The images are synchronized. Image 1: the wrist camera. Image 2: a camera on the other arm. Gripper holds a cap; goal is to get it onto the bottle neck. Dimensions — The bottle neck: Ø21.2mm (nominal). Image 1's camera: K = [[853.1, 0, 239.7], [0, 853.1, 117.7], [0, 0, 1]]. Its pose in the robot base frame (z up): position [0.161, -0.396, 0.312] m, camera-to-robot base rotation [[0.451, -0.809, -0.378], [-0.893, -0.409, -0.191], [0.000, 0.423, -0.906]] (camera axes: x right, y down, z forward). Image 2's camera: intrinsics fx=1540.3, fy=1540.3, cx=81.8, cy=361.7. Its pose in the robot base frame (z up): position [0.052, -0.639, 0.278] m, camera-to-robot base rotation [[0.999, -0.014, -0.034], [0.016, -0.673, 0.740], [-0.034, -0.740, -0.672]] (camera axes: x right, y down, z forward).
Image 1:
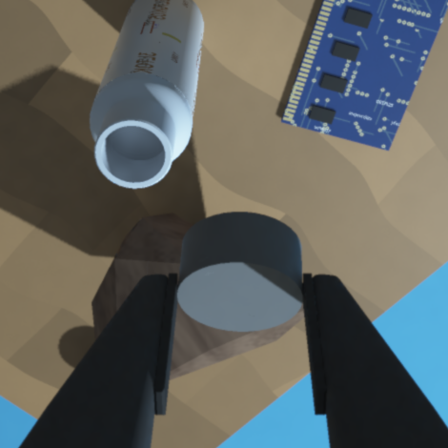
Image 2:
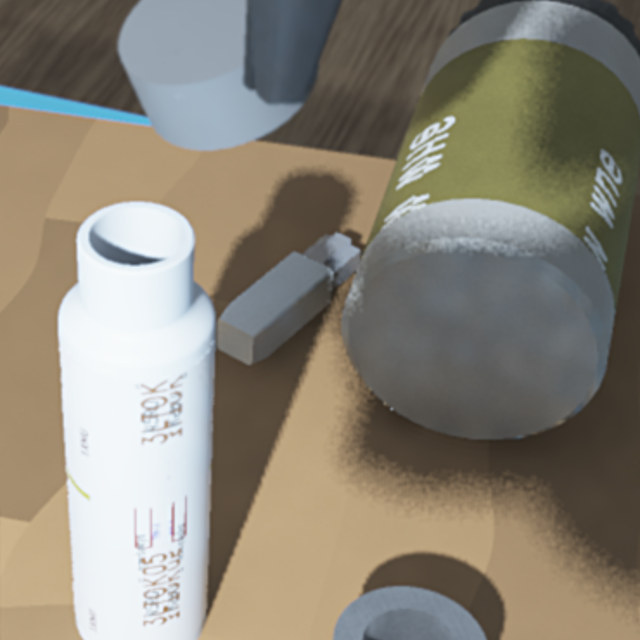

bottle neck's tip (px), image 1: (133, 154)
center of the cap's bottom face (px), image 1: (241, 247)
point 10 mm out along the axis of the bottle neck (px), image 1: (128, 172)
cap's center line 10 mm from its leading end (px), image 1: (240, 286)
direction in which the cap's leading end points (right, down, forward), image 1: [0.03, -0.71, 0.70]
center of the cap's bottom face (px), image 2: (232, 87)
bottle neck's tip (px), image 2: (135, 236)
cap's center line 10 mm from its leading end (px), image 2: (211, 36)
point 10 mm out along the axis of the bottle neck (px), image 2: (135, 190)
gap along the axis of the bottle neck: 47 mm
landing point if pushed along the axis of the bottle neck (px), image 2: (223, 327)
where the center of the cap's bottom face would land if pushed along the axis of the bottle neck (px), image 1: (241, 149)
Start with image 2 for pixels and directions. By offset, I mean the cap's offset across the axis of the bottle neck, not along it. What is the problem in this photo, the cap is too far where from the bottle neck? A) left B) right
B
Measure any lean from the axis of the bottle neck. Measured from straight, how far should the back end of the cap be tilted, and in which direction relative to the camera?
9°, away from the camera
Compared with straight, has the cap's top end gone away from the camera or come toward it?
Toward
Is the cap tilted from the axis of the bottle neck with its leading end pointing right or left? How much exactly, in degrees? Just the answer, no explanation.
right, 19°
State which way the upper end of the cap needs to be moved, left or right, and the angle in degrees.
Right, 19 degrees
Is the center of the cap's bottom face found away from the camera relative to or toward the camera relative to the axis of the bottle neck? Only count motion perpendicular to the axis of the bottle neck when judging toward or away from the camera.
toward
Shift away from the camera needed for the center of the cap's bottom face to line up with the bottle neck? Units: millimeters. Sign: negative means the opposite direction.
25
